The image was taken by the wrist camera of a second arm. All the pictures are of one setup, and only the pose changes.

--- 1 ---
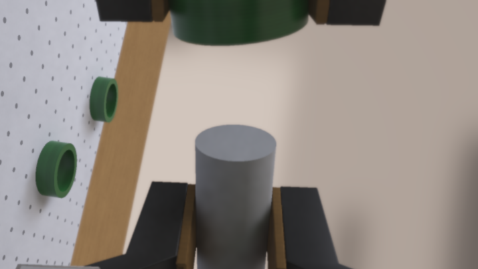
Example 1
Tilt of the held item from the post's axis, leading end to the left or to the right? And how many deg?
6 degrees right
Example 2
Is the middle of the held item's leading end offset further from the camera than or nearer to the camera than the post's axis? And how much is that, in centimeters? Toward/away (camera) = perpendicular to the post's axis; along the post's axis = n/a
0.19 cm nearer
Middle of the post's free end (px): (235, 141)

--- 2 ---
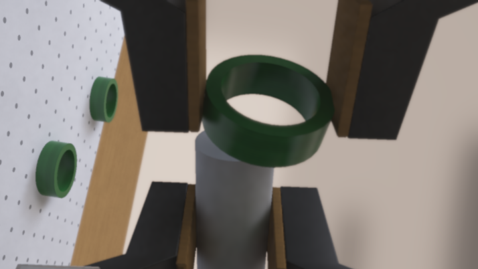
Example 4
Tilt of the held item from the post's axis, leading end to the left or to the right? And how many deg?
8 degrees left
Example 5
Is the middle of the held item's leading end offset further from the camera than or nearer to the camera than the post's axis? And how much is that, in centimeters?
0.35 cm nearer
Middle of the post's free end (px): (235, 141)

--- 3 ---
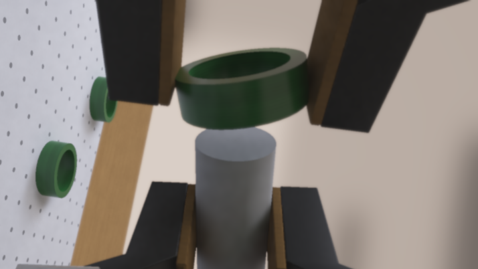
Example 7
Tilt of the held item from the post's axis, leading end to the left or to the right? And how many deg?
10 degrees right
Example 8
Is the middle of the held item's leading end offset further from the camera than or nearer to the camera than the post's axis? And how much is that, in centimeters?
0.59 cm nearer
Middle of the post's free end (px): (235, 141)

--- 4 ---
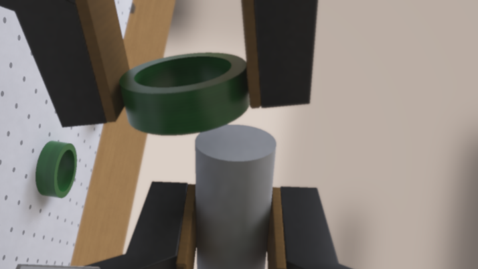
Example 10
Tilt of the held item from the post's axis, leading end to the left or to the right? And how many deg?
7 degrees right
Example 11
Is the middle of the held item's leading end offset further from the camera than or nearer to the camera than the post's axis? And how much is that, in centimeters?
0.22 cm nearer
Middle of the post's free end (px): (235, 141)

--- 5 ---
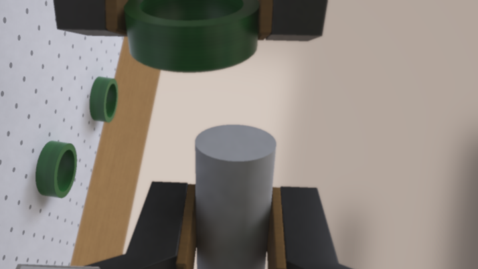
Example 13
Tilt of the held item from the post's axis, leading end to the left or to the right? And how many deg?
1 degree right
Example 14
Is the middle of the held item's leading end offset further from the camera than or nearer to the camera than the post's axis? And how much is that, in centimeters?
0.09 cm further
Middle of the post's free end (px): (235, 141)
